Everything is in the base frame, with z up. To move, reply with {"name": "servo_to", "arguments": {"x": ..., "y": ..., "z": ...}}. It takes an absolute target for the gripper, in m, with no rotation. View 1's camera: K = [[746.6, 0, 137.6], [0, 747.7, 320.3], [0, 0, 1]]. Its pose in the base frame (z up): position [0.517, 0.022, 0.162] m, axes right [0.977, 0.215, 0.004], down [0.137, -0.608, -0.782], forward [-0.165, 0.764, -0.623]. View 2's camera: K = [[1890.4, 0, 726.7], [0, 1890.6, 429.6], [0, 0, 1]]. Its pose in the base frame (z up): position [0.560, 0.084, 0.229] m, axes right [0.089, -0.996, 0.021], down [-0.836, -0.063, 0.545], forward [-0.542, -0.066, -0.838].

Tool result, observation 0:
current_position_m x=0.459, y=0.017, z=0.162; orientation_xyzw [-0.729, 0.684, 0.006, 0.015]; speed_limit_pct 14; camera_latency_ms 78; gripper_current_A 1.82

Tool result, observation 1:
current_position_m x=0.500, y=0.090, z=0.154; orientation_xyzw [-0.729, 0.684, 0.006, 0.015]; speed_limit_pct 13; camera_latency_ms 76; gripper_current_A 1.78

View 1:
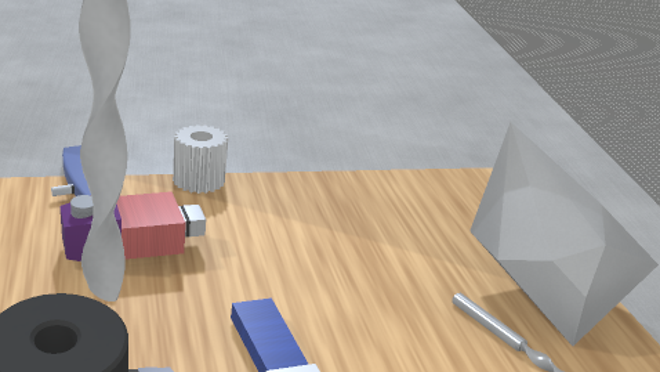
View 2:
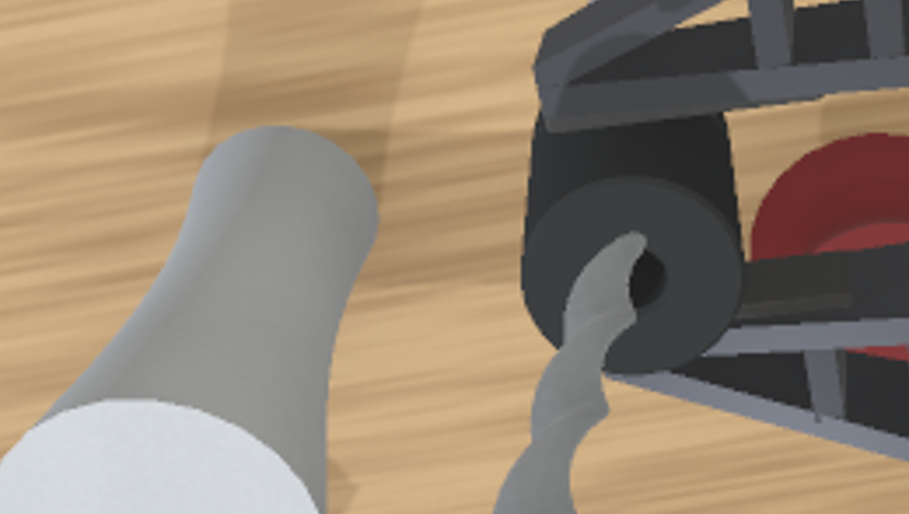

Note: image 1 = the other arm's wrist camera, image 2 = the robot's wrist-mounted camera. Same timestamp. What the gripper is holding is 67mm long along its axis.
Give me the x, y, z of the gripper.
x=0.500, y=0.090, z=0.154
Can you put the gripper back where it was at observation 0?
{"name": "servo_to", "arguments": {"x": 0.459, "y": 0.017, "z": 0.162}}
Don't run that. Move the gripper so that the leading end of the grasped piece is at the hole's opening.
{"name": "servo_to", "arguments": {"x": 0.495, "y": 0.089, "z": 0.148}}
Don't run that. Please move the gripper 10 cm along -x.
{"name": "servo_to", "arguments": {"x": 0.400, "y": 0.090, "z": 0.154}}
